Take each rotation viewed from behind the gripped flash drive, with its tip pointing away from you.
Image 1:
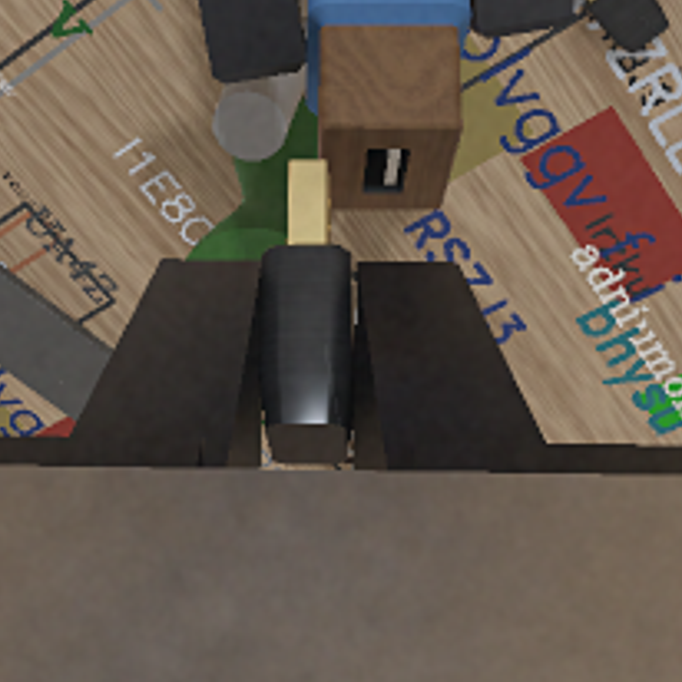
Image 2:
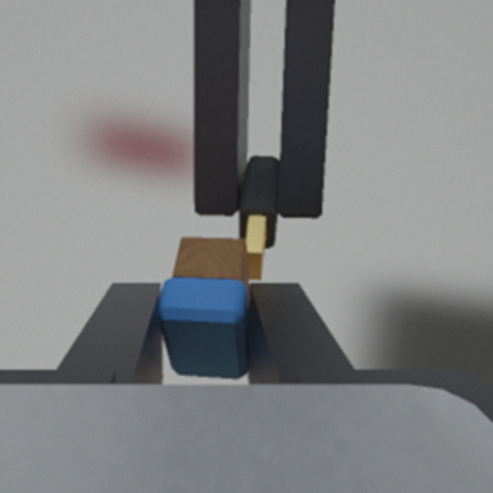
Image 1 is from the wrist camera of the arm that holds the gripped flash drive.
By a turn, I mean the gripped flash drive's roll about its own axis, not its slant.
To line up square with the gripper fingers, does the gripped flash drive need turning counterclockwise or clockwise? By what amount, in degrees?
3.2° clockwise
